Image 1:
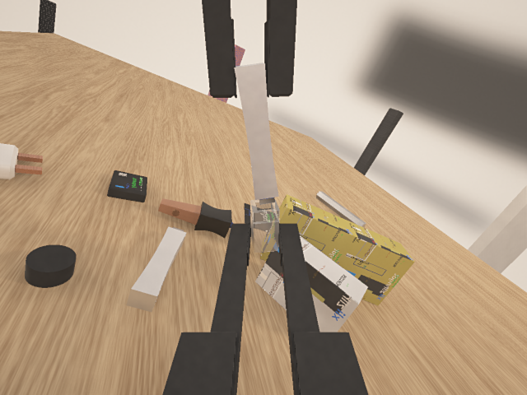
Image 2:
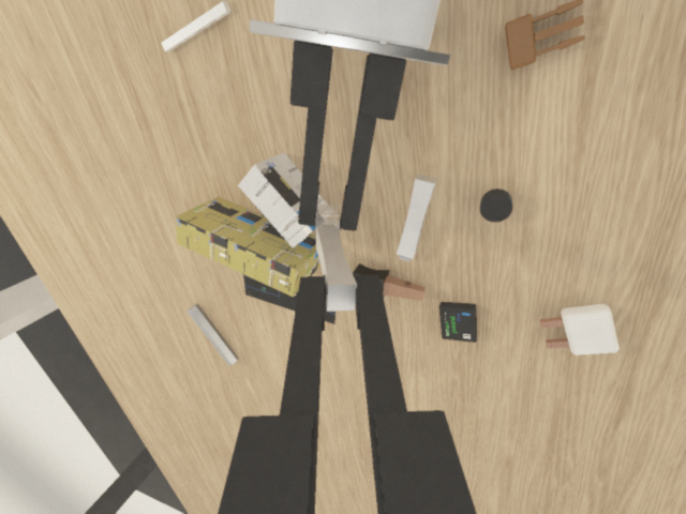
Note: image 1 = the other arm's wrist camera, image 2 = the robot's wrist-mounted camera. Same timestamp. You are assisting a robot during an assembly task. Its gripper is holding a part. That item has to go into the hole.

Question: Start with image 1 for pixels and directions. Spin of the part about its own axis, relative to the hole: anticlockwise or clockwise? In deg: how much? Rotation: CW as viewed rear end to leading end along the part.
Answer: clockwise, 4°

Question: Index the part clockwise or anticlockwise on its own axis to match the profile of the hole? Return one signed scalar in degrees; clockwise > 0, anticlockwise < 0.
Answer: -4
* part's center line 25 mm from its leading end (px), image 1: [261, 162]
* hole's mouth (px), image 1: [264, 205]
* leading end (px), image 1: [266, 200]

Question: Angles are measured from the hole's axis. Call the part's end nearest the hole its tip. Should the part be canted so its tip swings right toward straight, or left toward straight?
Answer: Left

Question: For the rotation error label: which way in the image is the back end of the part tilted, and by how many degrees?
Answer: Left, 7°
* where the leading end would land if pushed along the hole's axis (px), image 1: [266, 205]
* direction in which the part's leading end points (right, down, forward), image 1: [0.12, 0.86, 0.49]
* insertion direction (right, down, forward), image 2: [-0.03, -0.50, 0.87]
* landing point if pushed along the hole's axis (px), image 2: [325, 231]
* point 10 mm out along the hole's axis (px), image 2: [327, 237]
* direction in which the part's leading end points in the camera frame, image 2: [-0.15, -0.48, 0.86]

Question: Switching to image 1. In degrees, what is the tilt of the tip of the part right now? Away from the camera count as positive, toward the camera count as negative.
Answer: +2°

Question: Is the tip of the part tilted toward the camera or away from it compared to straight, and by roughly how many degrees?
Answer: Away from the camera, 2°
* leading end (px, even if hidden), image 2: [325, 233]
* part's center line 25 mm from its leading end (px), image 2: [330, 250]
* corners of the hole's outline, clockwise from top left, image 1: [255, 202], [270, 200], [273, 208], [257, 209]
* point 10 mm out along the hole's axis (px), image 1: [264, 190]
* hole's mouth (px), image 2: [327, 231]

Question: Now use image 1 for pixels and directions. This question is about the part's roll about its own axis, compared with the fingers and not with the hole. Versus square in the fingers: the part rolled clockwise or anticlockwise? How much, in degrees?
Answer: clockwise, 4°

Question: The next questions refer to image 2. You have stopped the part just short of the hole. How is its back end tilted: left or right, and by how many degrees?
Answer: Right, 7°

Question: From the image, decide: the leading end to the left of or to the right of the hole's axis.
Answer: left

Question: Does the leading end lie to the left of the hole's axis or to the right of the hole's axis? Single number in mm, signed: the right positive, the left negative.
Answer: -1
